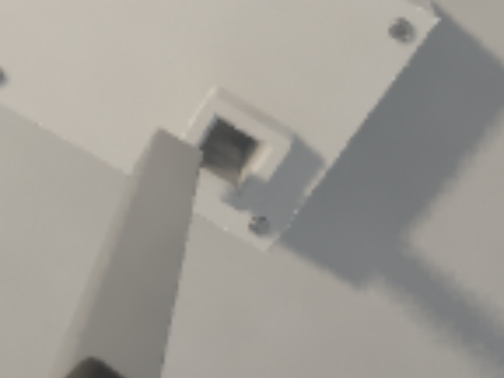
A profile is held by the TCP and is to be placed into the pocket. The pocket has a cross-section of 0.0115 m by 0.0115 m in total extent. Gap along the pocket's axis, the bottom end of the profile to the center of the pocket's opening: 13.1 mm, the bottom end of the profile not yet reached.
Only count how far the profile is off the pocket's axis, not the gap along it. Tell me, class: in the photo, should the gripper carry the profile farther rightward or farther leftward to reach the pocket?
It should carry it farther rightward.

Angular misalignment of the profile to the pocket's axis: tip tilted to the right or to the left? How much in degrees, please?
2 degrees left

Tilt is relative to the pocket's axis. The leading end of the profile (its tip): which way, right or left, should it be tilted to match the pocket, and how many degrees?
Right, 2°

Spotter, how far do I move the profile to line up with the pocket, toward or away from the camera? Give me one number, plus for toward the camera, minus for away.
-1.3 mm

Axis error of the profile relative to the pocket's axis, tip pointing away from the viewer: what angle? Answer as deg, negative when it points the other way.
5

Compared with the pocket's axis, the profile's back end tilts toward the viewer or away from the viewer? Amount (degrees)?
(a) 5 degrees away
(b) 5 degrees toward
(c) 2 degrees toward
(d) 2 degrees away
b

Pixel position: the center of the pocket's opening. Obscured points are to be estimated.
(228, 156)

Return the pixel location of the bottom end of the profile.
(168, 160)

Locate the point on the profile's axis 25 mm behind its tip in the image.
(151, 214)

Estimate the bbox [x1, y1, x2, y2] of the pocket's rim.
[190, 119, 266, 190]

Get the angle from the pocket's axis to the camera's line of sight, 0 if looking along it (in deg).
25

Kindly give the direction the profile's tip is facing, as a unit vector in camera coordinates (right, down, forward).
[0.00, -0.36, 0.93]

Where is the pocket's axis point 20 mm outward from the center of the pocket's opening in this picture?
(217, 200)

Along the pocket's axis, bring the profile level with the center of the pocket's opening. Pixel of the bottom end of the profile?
(178, 134)

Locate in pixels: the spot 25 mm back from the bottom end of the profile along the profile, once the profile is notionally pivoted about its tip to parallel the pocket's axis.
(142, 224)
